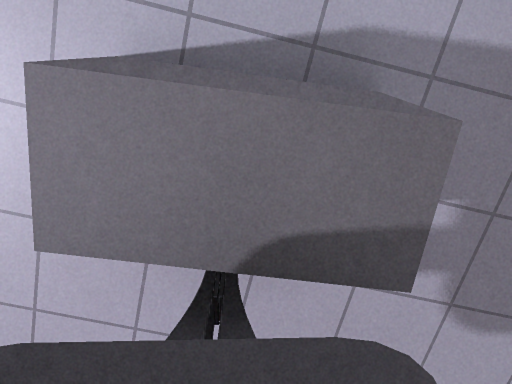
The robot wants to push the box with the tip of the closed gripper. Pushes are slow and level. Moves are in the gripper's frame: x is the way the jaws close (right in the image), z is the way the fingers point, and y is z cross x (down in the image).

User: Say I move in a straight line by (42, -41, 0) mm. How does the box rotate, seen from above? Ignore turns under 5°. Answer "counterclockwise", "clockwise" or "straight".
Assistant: counterclockwise
